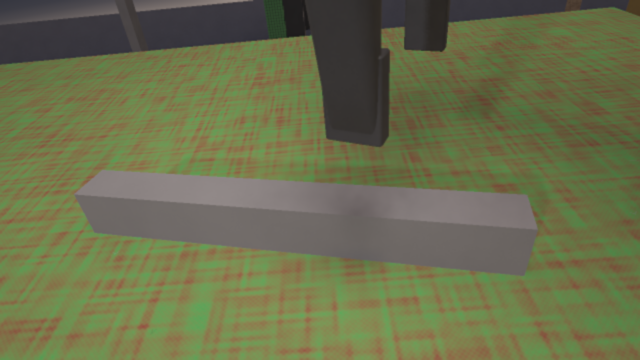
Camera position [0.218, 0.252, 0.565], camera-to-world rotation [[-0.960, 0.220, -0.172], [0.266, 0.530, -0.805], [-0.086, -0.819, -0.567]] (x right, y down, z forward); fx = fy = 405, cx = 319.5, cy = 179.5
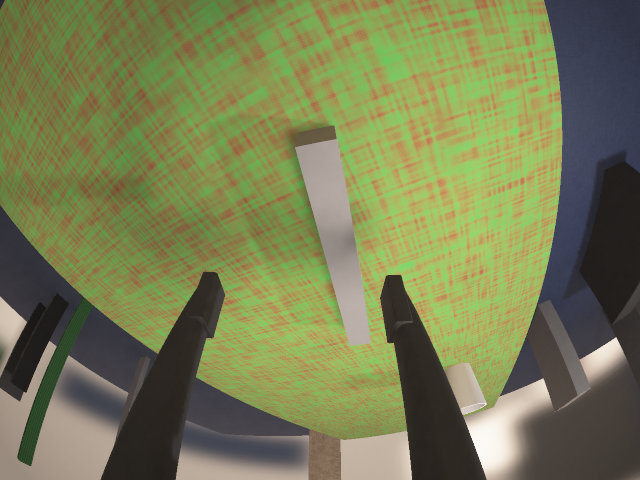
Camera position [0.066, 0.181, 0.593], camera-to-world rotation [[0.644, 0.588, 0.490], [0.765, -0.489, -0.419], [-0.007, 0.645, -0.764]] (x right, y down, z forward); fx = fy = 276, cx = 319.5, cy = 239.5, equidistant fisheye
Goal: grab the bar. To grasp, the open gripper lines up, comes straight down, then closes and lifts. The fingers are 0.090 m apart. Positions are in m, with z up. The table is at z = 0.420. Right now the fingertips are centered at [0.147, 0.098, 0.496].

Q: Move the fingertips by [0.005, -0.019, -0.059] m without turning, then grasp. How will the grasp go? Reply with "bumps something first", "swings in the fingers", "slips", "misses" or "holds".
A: bumps something first

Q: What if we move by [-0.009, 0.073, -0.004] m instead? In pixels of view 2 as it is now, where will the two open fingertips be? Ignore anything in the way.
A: [306, 196] and [492, 204]

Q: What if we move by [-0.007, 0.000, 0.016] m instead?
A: [204, 299] and [380, 304]
